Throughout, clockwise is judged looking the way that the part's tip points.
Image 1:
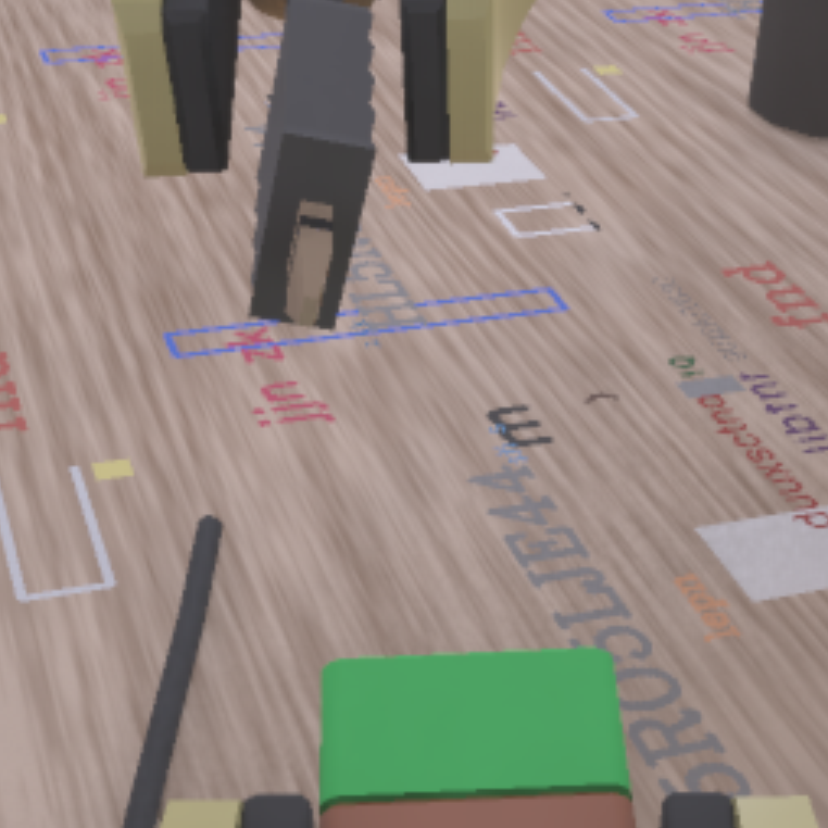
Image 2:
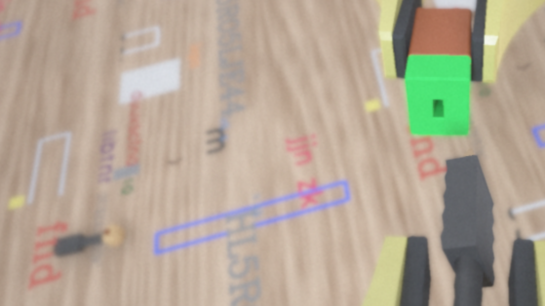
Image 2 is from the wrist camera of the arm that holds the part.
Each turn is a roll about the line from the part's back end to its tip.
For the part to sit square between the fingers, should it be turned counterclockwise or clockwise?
clockwise
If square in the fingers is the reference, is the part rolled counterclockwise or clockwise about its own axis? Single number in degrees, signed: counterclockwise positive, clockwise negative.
+15
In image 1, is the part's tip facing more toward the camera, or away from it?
toward
